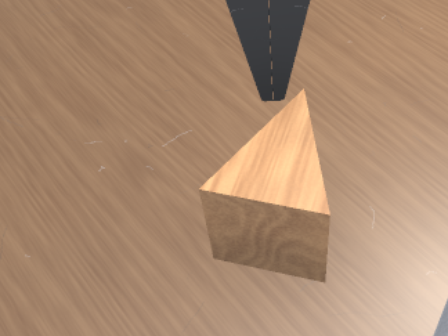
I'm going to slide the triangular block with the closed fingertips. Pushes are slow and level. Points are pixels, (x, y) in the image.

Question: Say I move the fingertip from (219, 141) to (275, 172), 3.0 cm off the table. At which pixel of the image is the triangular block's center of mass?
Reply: (279, 198)

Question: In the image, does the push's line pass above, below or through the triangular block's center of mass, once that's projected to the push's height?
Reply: Above it

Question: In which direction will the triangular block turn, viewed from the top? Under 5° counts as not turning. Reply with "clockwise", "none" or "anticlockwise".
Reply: clockwise
